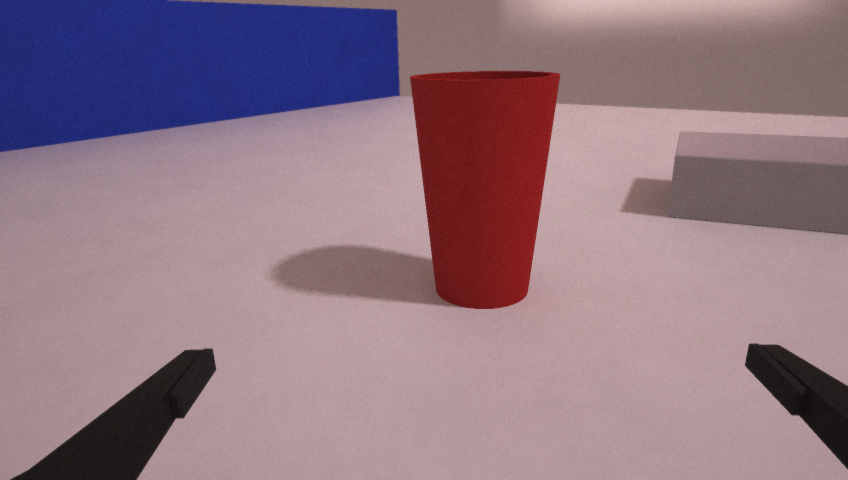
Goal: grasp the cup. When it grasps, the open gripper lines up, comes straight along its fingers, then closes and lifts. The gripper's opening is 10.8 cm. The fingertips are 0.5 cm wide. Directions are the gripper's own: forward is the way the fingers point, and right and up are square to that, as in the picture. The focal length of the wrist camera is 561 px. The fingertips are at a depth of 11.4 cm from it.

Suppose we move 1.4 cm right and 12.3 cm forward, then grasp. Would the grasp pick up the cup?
No.

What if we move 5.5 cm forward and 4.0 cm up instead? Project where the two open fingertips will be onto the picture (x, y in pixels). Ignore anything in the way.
(268, 126) and (665, 118)
